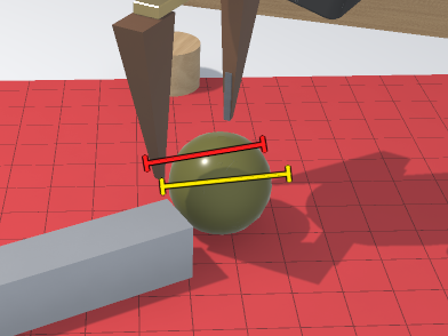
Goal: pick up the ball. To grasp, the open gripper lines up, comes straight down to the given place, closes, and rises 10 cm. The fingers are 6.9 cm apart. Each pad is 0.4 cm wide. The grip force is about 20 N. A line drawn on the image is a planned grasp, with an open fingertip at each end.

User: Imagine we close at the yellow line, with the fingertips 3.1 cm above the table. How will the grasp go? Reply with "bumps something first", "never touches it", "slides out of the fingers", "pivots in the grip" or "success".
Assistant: success
